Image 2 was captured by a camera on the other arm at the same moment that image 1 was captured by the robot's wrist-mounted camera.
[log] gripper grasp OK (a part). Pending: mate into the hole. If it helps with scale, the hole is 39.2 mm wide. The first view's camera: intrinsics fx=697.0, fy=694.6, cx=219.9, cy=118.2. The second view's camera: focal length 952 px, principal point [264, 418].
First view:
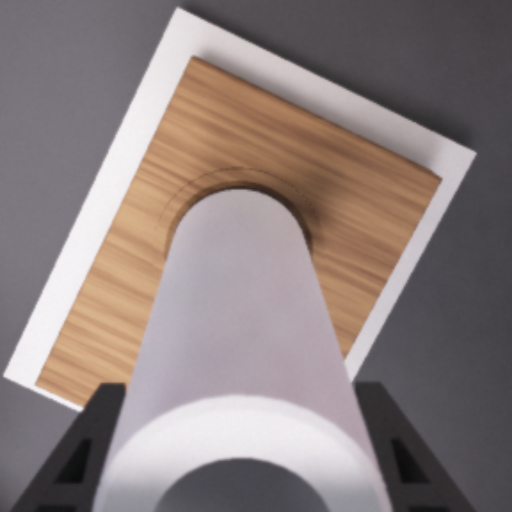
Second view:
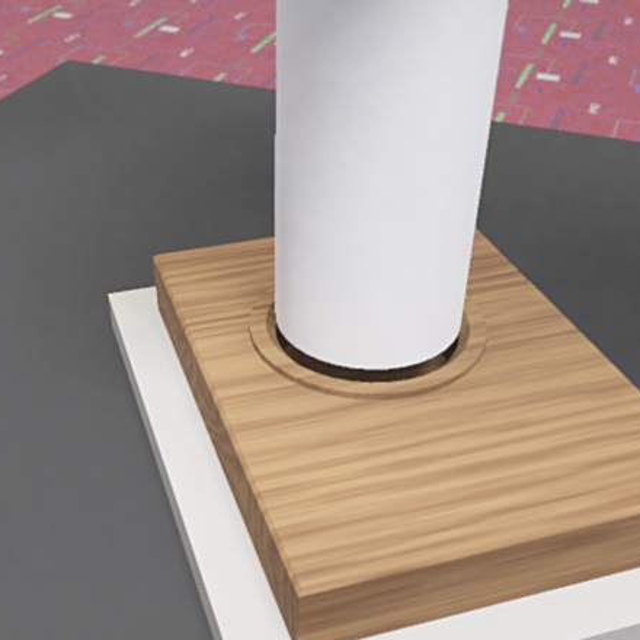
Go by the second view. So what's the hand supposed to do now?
It's lined up and straight, so push it straight in.
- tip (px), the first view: [238, 255]
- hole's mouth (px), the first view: [238, 253]
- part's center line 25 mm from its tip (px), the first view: [239, 287]
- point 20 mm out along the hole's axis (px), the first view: [238, 277]
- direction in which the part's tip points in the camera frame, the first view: [0.02, -0.13, 0.99]
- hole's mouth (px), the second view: [367, 321]
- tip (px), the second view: [367, 314]
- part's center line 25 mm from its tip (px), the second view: [375, 206]
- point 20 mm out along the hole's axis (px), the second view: [373, 237]
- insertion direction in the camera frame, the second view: [0.01, 0.78, 0.63]
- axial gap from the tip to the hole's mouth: 2 mm
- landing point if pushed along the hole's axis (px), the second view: [367, 321]
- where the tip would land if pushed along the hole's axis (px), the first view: [238, 253]
